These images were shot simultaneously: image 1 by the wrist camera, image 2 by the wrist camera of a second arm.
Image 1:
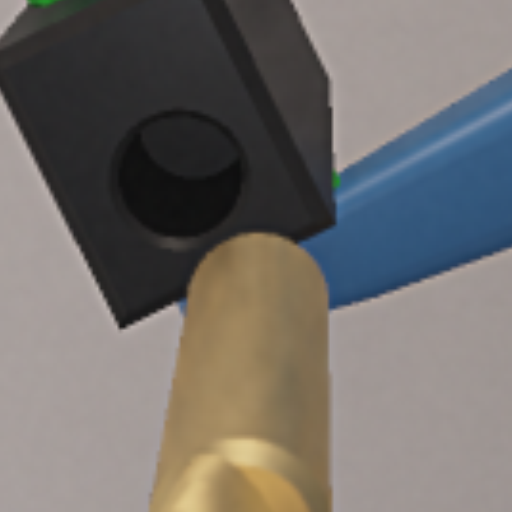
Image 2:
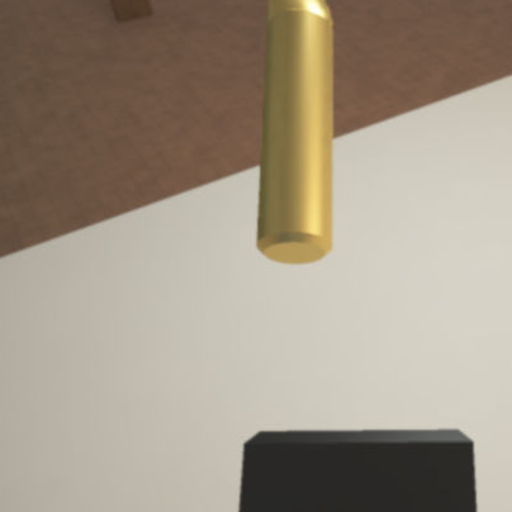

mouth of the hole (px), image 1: (179, 179)
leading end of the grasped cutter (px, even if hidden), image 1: (258, 297)
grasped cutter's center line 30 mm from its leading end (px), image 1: (245, 459)
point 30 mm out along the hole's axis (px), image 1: (153, 280)
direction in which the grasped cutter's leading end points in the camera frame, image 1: [-0.01, -0.09, 1.00]
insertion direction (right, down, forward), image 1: [-0.01, -0.06, 1.00]
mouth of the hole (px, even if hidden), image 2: (335, 436)
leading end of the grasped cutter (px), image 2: (294, 253)
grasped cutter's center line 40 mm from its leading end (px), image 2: (299, 29)
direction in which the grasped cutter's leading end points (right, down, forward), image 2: [0.04, 0.92, -0.40]
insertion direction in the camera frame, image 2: [0.01, 0.92, -0.38]
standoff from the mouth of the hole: 24.7 mm
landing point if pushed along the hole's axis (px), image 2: (285, 433)
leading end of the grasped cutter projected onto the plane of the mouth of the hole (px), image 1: (266, 212)

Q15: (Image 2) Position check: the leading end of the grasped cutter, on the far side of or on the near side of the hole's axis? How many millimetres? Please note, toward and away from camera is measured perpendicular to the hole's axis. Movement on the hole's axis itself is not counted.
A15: near side, 5.0 mm

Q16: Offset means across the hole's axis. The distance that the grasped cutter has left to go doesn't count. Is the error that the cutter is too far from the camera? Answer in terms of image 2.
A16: No

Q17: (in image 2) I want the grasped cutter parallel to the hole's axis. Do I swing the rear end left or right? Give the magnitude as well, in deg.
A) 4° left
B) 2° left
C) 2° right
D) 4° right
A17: C

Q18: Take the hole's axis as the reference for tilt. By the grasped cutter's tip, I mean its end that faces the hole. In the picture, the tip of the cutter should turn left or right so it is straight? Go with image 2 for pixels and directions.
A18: left

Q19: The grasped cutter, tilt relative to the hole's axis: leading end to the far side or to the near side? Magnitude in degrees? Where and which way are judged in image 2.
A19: near side, 1°

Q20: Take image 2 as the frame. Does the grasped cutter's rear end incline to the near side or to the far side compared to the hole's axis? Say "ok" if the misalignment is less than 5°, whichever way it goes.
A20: ok

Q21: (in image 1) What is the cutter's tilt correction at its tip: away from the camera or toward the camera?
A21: The tip needs 2° away from the camera.
